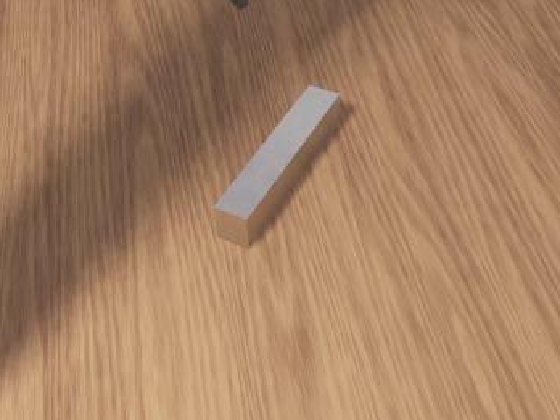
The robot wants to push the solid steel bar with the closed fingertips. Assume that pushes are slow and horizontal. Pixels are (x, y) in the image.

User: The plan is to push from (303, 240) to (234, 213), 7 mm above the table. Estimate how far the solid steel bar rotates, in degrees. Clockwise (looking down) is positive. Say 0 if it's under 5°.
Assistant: 20

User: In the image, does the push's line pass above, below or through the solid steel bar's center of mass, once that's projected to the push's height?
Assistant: Below it

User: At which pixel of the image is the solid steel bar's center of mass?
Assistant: (280, 162)

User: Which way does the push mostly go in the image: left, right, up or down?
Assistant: left
